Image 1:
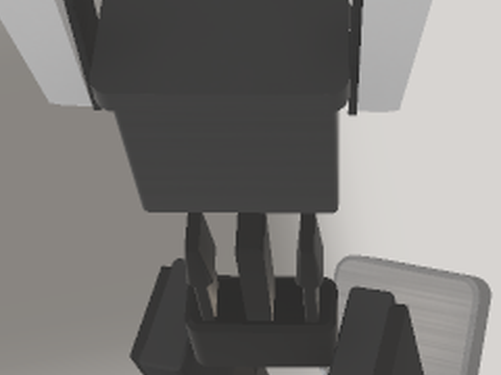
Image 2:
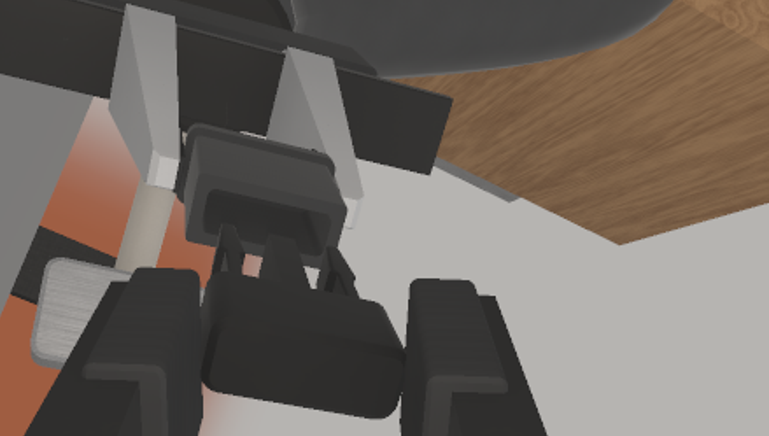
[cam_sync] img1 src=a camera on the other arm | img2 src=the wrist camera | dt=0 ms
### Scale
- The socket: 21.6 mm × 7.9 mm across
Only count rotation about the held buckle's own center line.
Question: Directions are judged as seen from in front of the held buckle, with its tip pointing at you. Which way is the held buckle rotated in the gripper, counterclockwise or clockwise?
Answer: counterclockwise
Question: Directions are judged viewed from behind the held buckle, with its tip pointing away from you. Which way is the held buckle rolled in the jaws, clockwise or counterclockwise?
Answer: clockwise
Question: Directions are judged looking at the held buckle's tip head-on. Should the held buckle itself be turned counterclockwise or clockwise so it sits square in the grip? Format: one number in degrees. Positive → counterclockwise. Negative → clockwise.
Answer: -13
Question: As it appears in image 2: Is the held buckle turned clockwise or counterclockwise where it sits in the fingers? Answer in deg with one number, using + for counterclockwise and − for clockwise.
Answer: -13
